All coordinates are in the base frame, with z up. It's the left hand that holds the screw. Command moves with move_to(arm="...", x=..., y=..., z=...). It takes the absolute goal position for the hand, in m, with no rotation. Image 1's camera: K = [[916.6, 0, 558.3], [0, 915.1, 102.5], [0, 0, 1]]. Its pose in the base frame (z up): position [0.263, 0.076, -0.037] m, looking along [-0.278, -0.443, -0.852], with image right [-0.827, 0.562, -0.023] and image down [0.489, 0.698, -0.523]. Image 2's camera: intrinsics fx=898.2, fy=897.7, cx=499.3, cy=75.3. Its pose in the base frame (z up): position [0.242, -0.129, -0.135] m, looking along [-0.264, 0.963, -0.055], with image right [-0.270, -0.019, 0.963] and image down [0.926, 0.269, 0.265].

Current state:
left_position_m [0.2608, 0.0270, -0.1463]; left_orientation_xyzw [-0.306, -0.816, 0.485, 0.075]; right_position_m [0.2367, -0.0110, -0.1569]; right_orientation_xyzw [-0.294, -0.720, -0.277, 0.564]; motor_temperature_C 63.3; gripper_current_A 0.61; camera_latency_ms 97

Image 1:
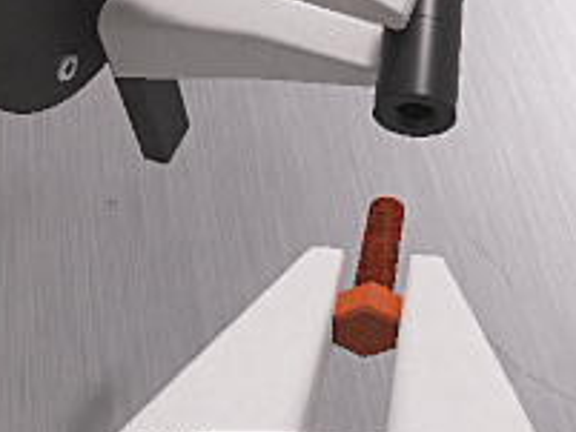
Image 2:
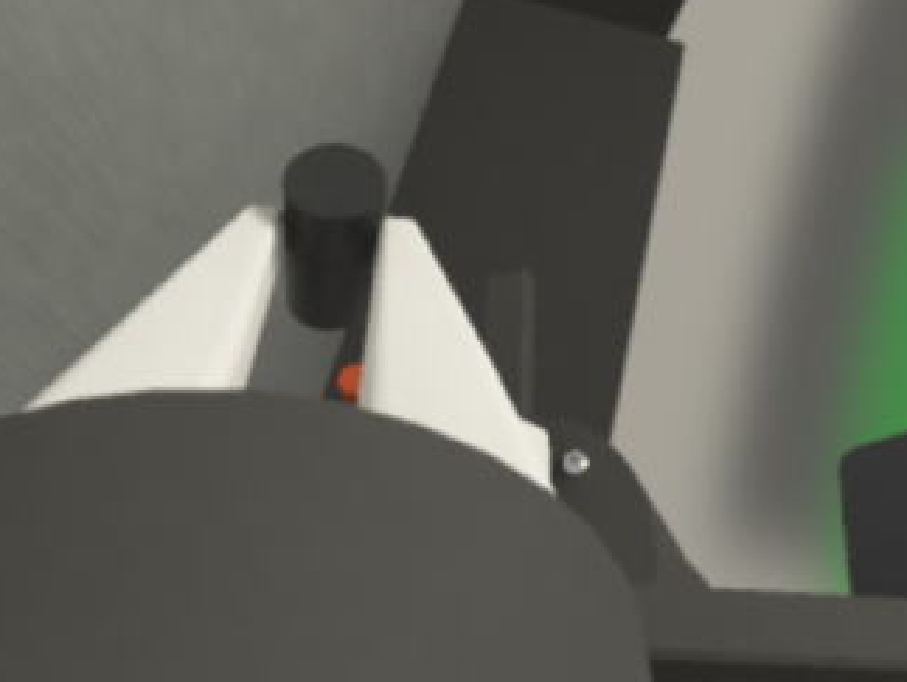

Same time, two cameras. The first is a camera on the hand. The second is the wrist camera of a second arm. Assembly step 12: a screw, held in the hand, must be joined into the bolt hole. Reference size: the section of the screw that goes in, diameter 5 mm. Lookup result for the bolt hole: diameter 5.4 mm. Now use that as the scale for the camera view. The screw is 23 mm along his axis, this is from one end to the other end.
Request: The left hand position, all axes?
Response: [0.2608, 0.0270, -0.1463]
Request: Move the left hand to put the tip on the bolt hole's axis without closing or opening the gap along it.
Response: move_to(arm="left", x=0.2593, y=0.0281, z=-0.1508)
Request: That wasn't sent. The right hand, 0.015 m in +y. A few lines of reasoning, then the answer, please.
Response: Now at [0.2367, -0.0110, -0.1569]
Move by [0.0000, 0.0150, 0.0000]
x: 0.2367 + 0.0000 = 0.2367
y: -0.0110 + 0.0150 = 0.0040
z: -0.1569 + 0.0000 = -0.1569
Final answer: move_to(arm="right", x=0.2367, y=0.0040, z=-0.1569)
